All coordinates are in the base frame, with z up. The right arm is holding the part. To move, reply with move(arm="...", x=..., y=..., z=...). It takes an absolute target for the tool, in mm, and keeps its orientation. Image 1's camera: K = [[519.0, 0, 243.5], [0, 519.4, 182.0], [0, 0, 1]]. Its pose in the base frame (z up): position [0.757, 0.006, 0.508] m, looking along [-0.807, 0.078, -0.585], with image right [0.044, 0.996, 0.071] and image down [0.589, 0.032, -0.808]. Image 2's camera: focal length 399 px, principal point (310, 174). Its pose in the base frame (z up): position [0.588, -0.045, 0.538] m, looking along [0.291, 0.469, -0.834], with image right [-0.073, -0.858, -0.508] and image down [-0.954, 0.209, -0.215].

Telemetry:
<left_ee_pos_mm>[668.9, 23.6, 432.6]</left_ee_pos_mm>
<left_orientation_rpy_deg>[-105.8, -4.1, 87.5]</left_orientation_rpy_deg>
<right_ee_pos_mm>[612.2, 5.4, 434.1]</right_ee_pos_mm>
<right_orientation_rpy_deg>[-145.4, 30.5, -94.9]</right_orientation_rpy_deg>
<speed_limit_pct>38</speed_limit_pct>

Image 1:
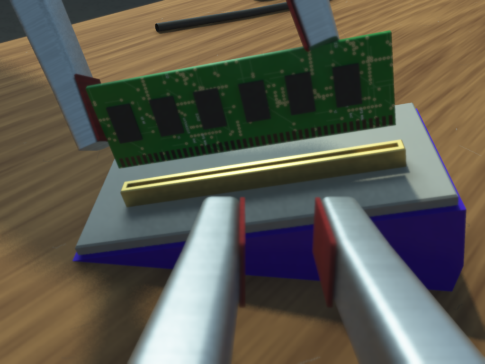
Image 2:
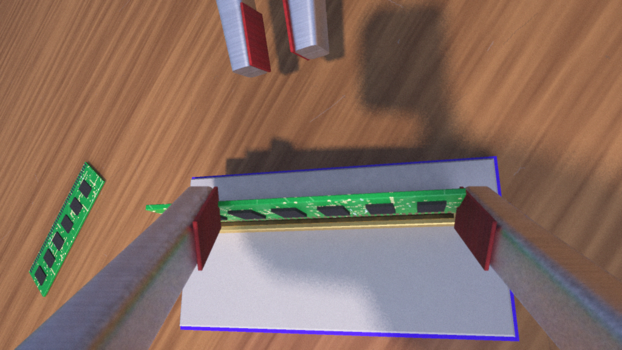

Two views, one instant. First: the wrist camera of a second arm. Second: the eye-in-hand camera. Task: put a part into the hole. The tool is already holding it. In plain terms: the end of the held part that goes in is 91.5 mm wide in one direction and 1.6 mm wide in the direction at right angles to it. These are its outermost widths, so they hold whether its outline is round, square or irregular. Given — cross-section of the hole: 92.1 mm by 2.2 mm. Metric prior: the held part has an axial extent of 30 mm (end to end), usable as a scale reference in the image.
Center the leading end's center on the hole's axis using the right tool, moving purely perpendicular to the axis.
move(arm="right", x=612.0, y=5.6, z=434.1)
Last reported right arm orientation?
[-145.4, 30.5, -94.9]
